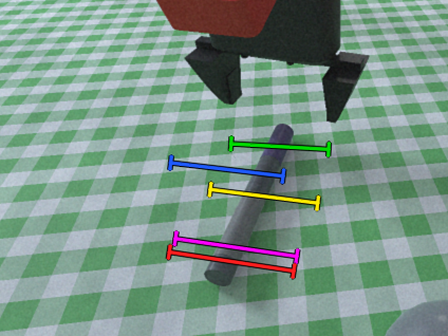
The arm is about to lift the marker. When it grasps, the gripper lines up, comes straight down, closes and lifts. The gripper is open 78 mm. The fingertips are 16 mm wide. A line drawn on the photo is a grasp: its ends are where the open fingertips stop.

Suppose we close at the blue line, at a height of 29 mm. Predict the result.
The fingers miss it, and close on air.
